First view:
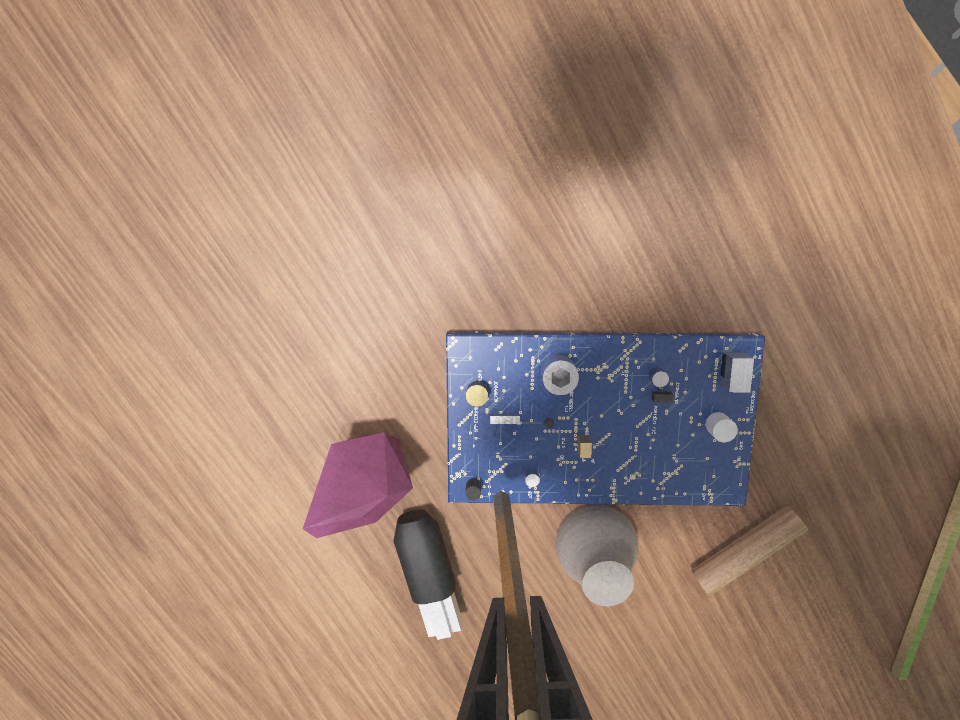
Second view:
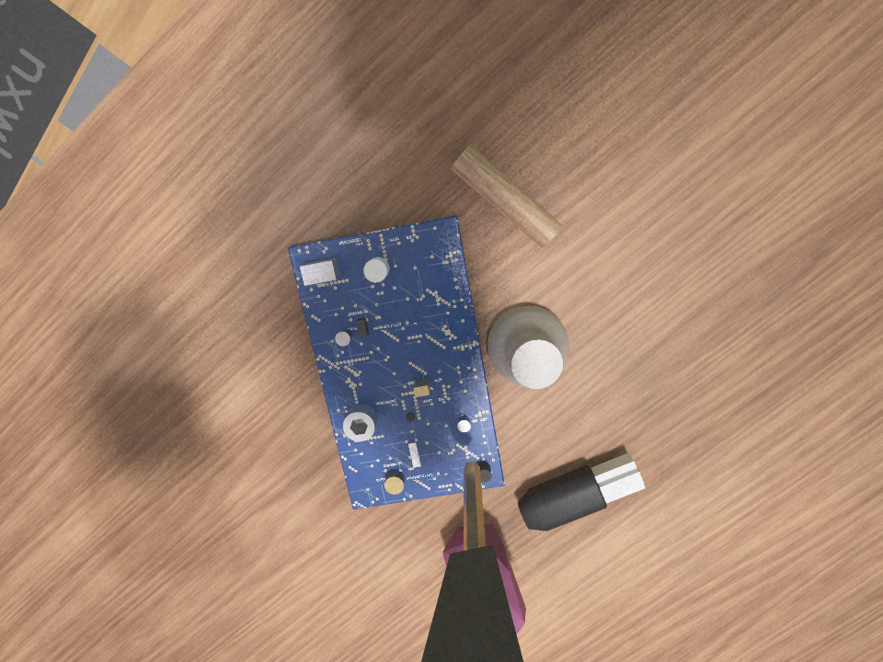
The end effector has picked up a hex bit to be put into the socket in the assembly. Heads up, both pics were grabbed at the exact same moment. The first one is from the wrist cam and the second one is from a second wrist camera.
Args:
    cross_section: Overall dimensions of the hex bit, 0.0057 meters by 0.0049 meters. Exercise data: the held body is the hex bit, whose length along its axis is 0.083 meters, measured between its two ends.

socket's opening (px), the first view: (560, 378)
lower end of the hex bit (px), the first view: (501, 498)
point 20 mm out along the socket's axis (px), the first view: (568, 397)
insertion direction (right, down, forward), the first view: [0.02, -0.24, 0.97]
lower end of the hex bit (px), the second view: (471, 468)
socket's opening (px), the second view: (358, 426)
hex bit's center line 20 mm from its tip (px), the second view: (472, 496)
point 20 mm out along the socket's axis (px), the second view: (347, 452)
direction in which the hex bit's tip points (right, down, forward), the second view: [0.03, -0.19, 0.98]
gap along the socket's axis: 8 mm
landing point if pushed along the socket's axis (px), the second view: (471, 456)
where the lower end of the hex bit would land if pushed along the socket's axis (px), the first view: (501, 486)
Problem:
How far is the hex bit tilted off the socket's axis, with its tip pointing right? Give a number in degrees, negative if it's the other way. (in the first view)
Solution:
-3
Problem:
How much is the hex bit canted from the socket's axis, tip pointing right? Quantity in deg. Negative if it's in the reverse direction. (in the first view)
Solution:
-3
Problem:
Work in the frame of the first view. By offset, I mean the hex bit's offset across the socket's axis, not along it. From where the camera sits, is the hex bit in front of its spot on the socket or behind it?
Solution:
behind
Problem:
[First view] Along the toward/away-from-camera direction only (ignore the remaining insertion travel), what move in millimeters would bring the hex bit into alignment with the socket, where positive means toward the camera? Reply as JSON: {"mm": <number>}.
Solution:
{"mm": 33}
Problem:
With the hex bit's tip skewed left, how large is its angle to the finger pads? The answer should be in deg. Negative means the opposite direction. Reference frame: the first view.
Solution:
3
